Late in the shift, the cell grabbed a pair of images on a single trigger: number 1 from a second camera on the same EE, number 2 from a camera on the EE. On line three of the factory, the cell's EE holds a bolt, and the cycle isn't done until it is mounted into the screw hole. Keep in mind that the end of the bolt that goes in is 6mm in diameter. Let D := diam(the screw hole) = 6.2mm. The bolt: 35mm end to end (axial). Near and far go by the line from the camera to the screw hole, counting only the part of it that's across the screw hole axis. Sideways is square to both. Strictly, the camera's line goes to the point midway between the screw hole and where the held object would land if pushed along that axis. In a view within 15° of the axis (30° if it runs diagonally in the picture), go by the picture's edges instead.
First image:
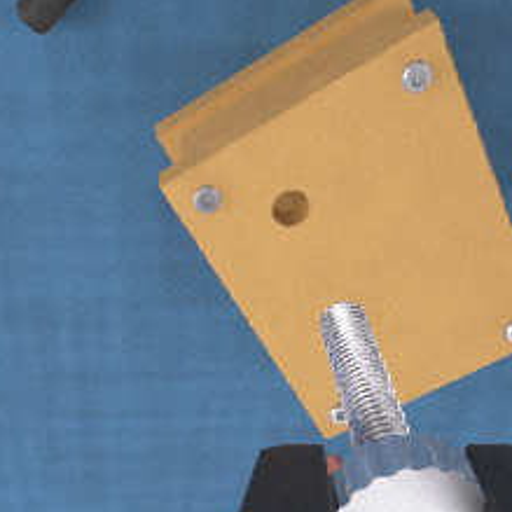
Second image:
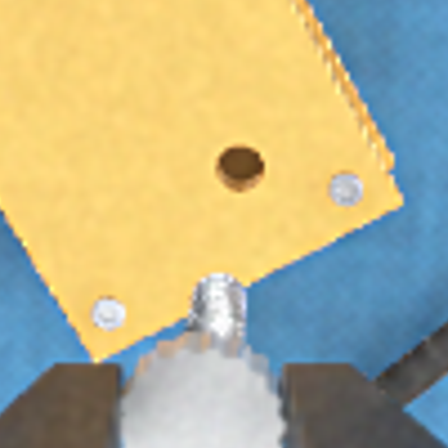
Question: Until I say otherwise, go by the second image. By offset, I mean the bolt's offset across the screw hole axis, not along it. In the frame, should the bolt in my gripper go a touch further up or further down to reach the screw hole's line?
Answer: up

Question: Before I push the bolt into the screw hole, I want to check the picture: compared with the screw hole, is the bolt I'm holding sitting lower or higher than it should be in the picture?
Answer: lower
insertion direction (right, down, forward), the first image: [-0.06, -0.67, 0.74]
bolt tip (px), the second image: (219, 298)
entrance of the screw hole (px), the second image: (240, 168)
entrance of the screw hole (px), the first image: (291, 208)
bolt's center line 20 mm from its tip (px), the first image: (376, 424)

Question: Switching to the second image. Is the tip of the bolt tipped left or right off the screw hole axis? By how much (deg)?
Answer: 0°

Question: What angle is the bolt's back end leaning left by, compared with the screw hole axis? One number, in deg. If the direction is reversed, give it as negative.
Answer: 0
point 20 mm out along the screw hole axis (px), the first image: (310, 270)
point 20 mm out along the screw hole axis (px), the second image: (233, 210)
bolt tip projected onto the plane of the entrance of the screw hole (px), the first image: (295, 183)
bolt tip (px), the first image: (342, 320)
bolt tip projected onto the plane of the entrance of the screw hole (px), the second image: (235, 200)
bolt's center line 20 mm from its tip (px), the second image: (209, 366)

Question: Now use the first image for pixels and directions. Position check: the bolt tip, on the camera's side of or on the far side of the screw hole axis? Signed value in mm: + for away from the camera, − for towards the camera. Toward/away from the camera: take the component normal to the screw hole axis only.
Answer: -3.8

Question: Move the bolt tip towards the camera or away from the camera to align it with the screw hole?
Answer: away
